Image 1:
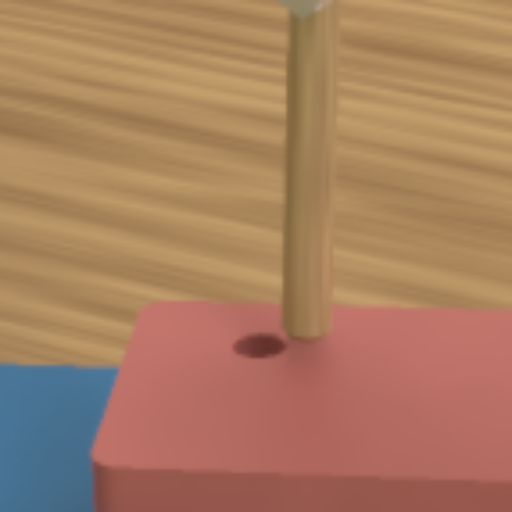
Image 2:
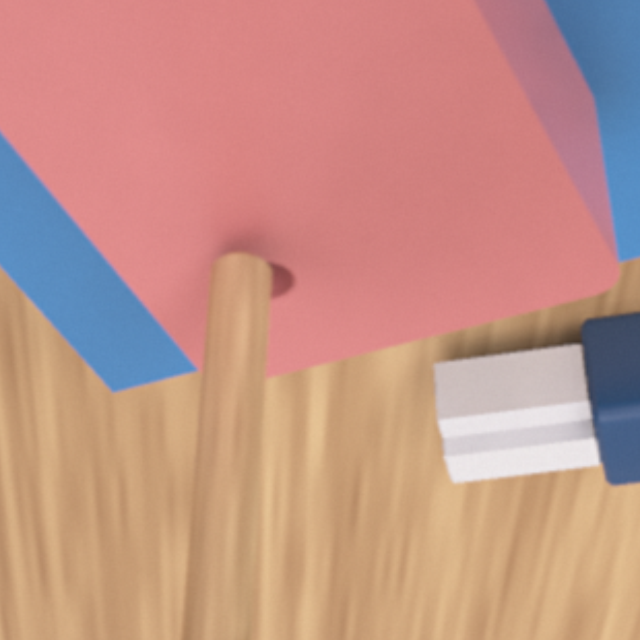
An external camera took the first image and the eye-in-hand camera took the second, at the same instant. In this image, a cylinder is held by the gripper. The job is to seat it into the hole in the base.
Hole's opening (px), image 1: (258, 345)
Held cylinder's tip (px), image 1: (306, 335)
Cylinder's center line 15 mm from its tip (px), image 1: (310, 177)
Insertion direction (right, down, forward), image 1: [0.04, 0.90, 0.44]
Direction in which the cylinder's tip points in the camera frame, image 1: [0.00, 0.92, 0.39]
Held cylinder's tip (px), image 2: (241, 264)
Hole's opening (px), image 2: (261, 283)
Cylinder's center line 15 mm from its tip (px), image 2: (229, 441)
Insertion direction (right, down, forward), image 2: [0.00, -0.75, 0.66]
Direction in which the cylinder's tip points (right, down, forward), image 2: [0.07, -0.75, 0.66]
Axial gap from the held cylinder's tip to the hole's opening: 1.3 mm
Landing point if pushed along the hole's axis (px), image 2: (241, 250)
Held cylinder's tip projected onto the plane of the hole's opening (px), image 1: (306, 347)

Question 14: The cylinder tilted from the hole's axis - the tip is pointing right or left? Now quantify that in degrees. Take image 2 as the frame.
Right, 4 degrees

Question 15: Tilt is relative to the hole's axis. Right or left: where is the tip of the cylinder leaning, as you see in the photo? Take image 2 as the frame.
right

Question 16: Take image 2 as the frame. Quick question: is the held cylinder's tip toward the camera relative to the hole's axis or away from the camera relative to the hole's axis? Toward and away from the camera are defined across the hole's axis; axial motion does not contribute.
Toward

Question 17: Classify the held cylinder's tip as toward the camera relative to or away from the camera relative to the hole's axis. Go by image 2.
Toward

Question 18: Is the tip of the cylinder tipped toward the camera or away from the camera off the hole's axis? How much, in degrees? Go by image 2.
0 degrees
